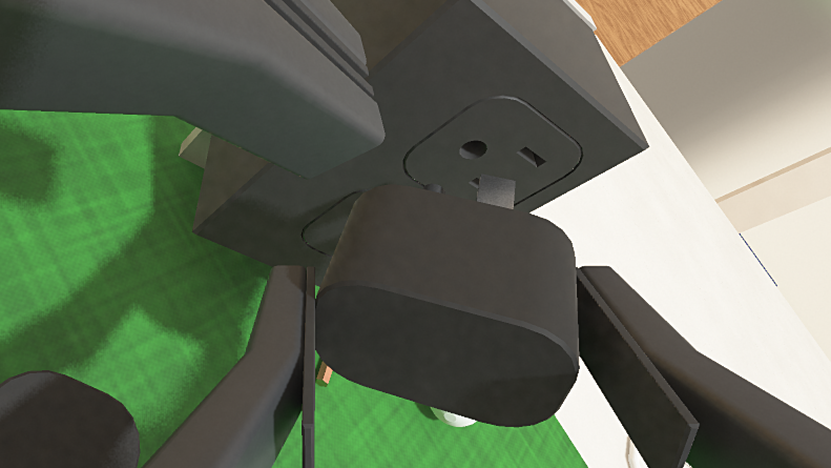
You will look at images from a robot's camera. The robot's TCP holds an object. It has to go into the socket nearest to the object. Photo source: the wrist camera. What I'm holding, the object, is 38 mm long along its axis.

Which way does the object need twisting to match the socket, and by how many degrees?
Clockwise, 38.4°
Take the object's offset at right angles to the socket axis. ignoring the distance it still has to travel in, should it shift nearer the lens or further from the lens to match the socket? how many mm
further from the lens, 3.8 mm
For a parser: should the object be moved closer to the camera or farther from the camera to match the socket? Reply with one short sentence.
It should be moved farther from the camera.
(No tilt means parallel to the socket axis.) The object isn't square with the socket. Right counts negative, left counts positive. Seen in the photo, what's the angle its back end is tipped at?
12.3°
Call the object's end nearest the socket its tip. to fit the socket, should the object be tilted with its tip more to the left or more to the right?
left
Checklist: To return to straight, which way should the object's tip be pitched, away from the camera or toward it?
The tip should be pitched 15.1° toward the camera.
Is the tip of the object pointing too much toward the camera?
No
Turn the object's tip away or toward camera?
toward
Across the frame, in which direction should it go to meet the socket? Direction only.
right
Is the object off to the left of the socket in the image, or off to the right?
It's off to the left.
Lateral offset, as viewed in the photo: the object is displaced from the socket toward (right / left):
Left
